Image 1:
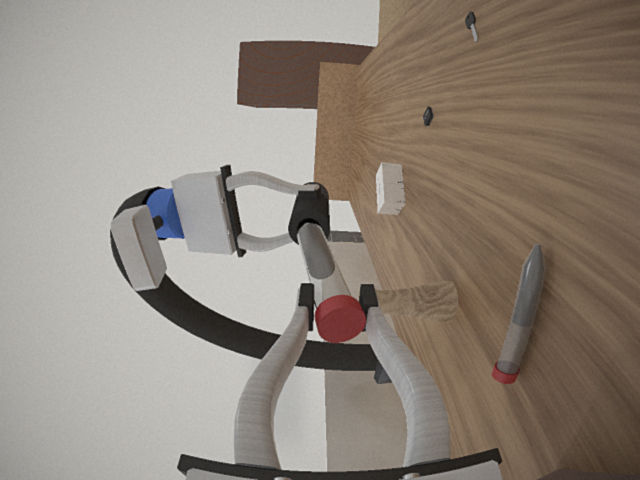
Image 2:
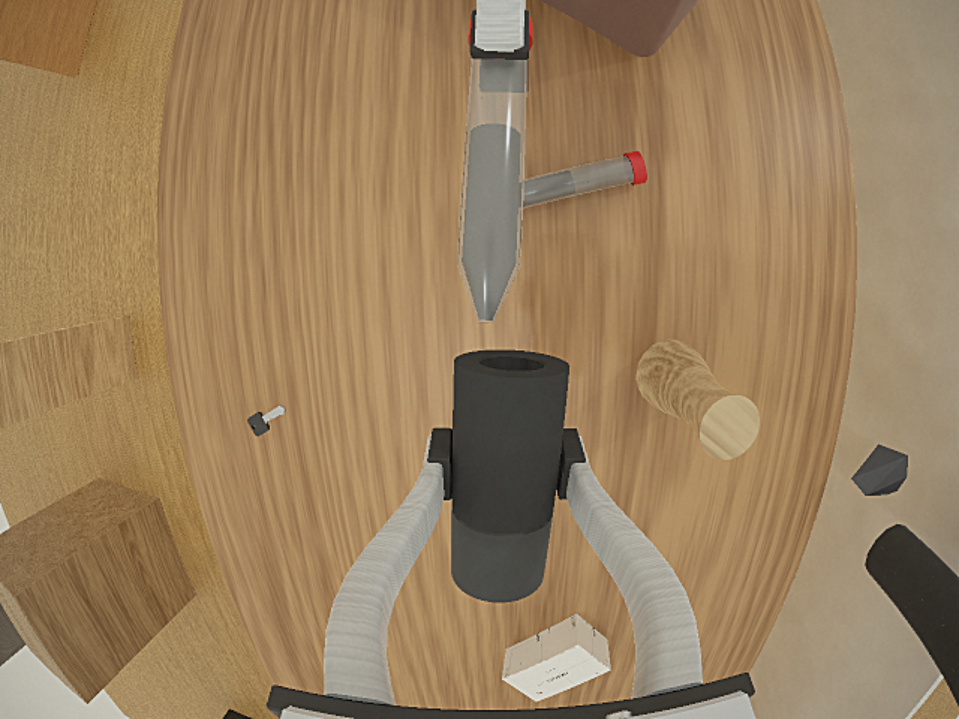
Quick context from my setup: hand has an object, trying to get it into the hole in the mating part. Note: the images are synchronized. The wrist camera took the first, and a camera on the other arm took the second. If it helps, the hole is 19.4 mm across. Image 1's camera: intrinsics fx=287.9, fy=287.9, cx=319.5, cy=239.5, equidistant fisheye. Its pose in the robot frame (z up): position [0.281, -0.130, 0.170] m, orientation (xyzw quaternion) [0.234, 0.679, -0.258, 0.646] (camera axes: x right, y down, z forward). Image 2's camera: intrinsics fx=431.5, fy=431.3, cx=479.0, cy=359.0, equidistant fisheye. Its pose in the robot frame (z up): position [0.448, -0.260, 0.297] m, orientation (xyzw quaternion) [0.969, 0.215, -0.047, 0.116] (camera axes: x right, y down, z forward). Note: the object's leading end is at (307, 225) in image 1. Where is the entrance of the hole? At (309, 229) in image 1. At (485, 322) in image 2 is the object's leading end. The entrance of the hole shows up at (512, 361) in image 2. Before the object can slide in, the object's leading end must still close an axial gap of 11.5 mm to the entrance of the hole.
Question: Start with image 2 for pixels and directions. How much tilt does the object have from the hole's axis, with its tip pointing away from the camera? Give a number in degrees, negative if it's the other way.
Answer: -11
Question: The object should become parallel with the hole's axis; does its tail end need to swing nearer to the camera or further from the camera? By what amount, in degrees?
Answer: Nearer, 11 deg
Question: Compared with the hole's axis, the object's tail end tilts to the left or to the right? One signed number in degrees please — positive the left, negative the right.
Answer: 0
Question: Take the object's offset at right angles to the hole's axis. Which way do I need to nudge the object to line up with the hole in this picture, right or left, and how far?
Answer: Right, 8.3 mm
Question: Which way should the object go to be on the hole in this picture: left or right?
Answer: right
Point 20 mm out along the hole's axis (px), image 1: (307, 240)
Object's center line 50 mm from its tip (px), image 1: (318, 259)
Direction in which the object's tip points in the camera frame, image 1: [-0.18, -0.45, 0.87]
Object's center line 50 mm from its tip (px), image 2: (494, 162)
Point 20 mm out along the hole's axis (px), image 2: (515, 294)
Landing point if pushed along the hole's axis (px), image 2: (483, 361)
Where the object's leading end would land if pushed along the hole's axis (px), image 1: (307, 219)
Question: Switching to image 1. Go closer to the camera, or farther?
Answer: Farther.
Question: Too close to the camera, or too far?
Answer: Too close.
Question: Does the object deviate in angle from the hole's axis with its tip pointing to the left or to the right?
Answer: Left
